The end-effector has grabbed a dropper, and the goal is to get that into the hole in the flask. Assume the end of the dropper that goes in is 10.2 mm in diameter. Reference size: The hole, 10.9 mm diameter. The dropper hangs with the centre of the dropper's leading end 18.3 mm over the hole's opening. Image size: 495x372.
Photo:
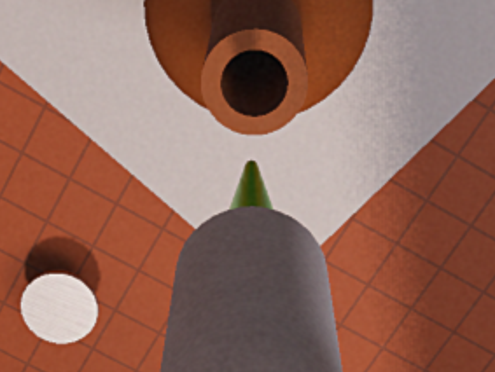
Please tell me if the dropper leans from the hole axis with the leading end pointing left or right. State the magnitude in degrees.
0.8° left
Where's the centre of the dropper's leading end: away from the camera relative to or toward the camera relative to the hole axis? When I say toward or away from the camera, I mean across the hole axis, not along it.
away
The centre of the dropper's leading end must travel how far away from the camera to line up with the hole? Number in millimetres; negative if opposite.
-8
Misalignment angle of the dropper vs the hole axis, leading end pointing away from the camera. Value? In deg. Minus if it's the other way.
0.0
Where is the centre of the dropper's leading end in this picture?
x=251, y=166
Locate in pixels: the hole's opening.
x=254, y=83
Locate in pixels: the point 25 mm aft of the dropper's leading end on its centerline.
x=251, y=226
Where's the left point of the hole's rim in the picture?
x=220, y=82
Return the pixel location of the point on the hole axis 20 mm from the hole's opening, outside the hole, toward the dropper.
x=252, y=117
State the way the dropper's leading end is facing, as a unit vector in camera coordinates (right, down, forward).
[0.04, -0.45, 0.89]
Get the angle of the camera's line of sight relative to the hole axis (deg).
13.9
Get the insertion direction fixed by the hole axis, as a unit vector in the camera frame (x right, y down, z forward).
[0.05, -0.45, 0.89]
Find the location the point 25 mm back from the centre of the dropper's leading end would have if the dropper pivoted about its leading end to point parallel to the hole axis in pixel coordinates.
x=248, y=226
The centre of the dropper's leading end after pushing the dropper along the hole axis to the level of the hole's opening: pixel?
x=253, y=132
